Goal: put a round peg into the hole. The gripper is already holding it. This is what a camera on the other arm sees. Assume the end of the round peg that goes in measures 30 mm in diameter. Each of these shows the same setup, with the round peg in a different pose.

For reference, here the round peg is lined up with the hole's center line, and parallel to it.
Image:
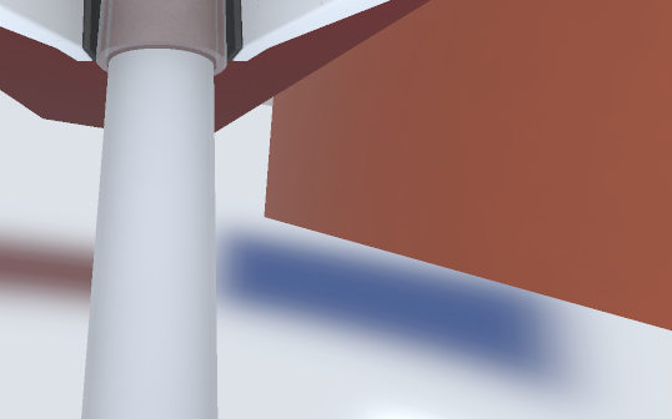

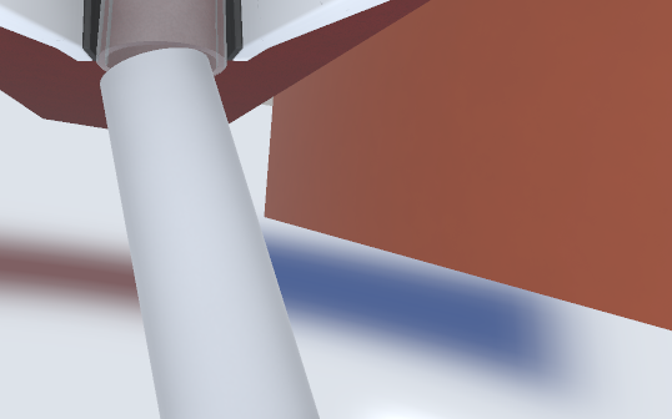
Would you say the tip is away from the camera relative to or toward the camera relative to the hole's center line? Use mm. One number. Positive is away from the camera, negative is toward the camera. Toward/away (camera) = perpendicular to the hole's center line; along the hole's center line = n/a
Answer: -6.1

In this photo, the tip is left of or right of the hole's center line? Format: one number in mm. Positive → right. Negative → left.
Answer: -1.6

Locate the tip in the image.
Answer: (155, 75)

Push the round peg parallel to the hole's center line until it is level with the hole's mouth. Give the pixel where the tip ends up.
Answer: (155, 57)

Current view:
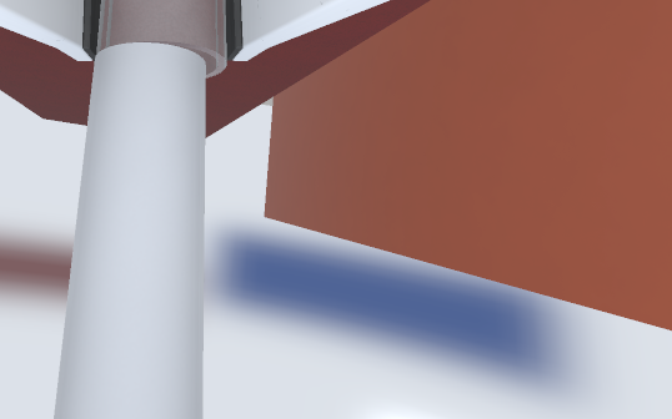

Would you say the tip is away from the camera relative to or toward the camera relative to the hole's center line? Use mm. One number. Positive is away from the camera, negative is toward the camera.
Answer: -6.8

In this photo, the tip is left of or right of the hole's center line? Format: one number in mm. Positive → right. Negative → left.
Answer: -3.1

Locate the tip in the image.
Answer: (150, 64)

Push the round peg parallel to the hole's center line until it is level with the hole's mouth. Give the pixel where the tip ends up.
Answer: (150, 56)

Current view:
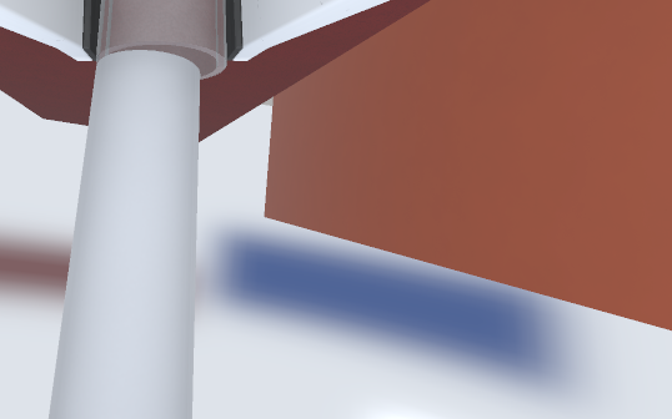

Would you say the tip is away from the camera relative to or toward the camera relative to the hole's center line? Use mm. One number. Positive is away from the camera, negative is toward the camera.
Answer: 1.7

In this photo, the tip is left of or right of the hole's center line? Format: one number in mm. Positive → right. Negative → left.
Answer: -3.7

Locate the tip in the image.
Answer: (148, 72)

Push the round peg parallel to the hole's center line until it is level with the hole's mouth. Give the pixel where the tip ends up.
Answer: (148, 66)

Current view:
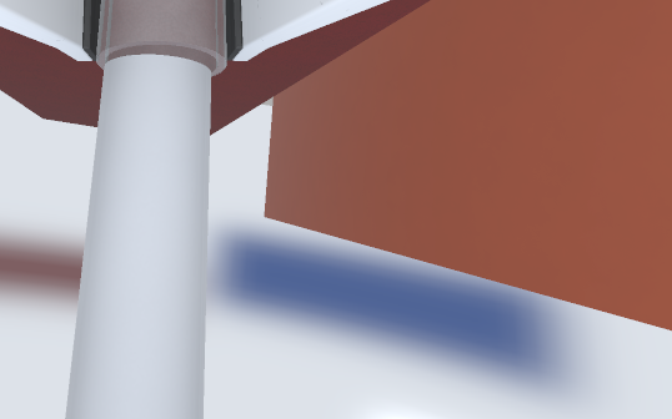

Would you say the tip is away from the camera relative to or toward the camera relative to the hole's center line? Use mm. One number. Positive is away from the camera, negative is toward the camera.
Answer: -2.1

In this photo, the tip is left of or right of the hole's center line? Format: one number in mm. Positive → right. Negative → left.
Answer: -0.9

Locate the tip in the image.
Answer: (158, 71)

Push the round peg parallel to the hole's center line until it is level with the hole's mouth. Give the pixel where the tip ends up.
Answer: (158, 62)

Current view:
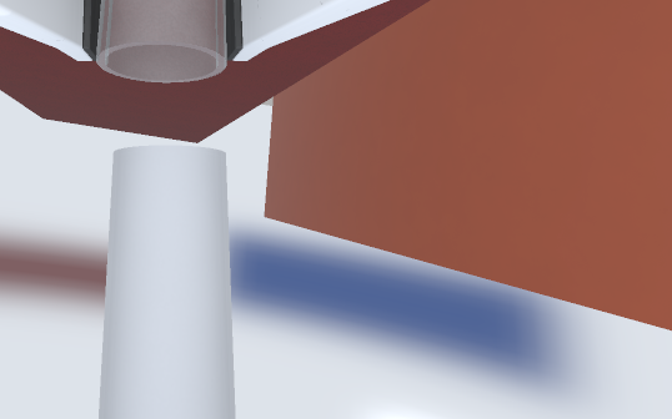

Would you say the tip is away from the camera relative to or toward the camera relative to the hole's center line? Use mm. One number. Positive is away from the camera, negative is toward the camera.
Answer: 0.2

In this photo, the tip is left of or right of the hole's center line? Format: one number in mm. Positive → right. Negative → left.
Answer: 3.0

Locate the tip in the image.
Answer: (169, 154)

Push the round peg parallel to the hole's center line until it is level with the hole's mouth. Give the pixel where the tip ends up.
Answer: (171, 65)

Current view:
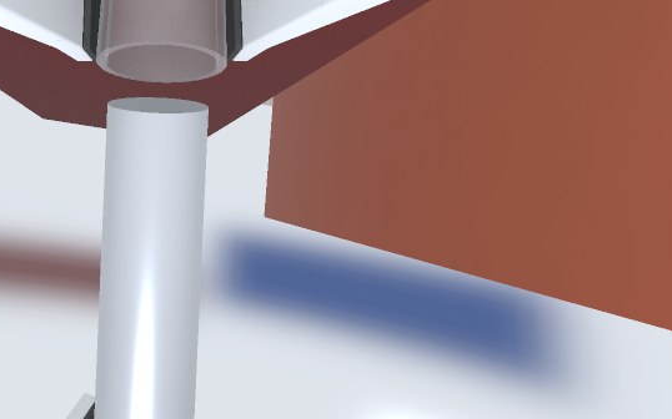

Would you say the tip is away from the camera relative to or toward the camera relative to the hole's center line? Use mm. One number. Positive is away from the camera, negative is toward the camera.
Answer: 8.5

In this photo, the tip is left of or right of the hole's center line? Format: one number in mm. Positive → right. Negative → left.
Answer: -0.5

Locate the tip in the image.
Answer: (158, 104)

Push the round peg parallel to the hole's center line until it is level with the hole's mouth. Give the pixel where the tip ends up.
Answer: (159, 73)

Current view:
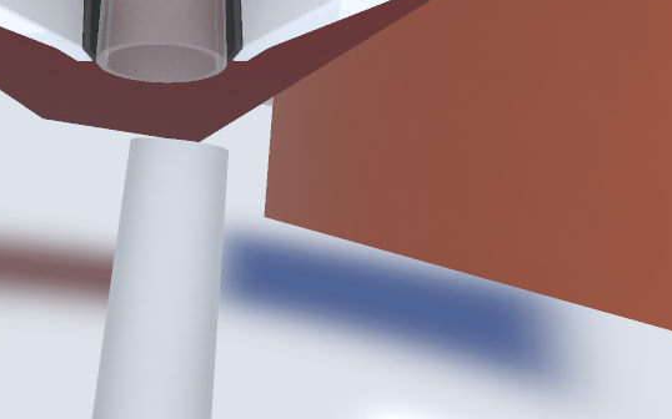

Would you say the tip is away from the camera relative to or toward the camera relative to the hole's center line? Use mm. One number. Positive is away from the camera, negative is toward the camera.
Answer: 16.2

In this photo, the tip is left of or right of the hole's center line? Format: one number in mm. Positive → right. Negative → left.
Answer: 5.9

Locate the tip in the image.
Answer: (179, 146)

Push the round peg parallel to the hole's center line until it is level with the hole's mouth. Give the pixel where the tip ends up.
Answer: (180, 80)
